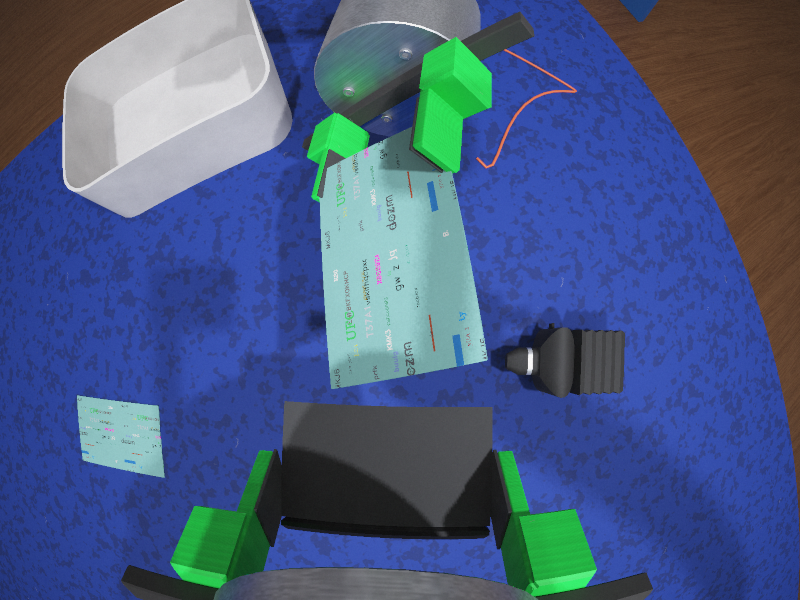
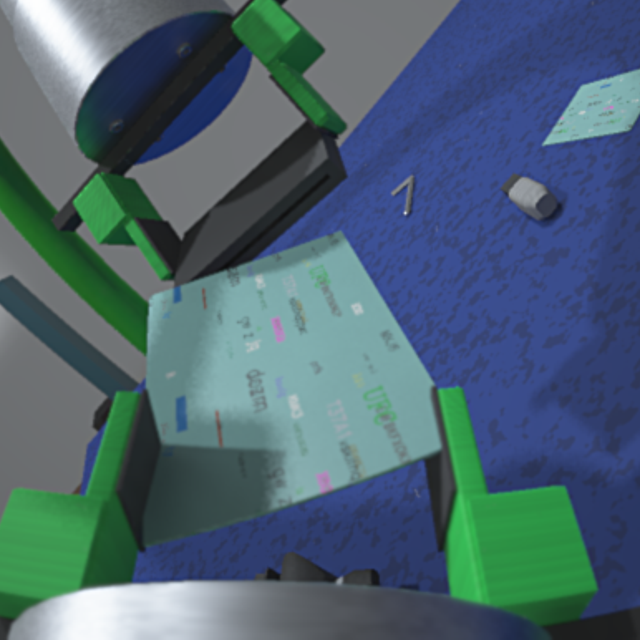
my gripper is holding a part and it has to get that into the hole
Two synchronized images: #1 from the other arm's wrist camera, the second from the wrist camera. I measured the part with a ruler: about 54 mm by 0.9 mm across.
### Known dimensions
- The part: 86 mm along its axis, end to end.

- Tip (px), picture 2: [245, 265]

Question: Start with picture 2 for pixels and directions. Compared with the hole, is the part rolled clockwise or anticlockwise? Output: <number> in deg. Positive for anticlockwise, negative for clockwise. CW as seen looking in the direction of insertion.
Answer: -27

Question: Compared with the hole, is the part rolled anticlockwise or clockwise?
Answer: Clockwise
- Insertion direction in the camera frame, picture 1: [-0.02, 0.96, -0.28]

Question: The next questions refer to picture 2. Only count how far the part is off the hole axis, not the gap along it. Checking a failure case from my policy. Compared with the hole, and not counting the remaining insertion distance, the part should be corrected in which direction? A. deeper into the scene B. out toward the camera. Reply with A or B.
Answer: B

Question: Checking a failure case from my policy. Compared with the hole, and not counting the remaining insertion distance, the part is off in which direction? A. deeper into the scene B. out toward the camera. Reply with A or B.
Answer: A
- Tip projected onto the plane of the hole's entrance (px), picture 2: [245, 248]

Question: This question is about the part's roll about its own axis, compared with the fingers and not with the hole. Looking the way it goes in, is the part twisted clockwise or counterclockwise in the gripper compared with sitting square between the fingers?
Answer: It's twisted counterclockwise in the gripper.
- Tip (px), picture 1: [401, 377]

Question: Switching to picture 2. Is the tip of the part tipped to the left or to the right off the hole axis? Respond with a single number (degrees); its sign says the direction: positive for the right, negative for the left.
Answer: -6

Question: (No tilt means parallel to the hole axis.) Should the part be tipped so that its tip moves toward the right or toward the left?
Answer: Its tip should move toward the right.
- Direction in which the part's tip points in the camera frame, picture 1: [0.12, 0.95, -0.30]
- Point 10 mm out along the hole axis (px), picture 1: [388, 373]
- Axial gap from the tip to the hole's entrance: 8.9 mm

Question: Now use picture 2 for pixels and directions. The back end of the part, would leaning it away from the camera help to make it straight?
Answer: Yes

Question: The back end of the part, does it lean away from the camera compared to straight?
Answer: No
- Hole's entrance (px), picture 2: [256, 240]
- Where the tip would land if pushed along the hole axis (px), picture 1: [400, 406]
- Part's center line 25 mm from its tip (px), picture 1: [392, 297]
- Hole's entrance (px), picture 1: [387, 406]
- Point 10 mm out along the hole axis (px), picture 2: [256, 258]
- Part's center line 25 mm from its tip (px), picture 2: [256, 312]

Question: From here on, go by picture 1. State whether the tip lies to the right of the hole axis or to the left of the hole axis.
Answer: Right
